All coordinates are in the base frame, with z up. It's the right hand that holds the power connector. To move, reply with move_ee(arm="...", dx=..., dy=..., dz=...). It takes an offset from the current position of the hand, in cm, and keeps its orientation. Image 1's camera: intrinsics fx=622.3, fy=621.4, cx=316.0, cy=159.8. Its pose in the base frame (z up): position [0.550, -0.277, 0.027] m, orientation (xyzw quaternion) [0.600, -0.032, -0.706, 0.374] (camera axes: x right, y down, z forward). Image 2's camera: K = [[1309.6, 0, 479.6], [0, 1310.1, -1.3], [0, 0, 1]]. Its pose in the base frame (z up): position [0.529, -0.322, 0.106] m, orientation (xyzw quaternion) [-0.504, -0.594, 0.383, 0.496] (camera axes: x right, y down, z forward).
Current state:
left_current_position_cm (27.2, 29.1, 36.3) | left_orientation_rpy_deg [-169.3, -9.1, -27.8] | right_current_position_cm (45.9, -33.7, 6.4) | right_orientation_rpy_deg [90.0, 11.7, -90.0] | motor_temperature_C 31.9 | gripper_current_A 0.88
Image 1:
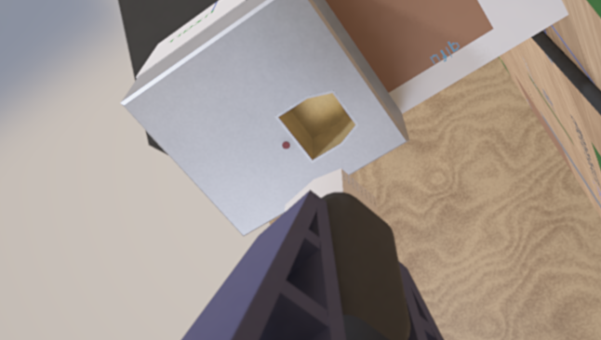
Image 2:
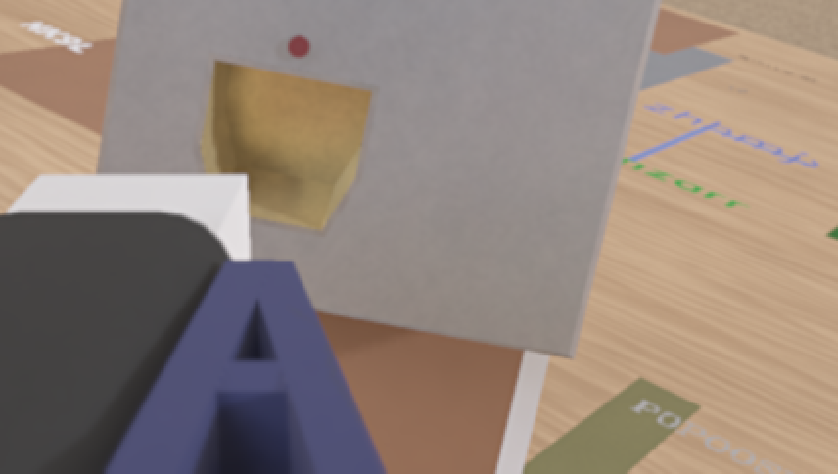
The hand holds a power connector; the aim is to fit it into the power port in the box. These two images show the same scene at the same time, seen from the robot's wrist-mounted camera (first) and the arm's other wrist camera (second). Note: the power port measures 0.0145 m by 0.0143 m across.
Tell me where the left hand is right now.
(27.2, 29.1, 36.3)
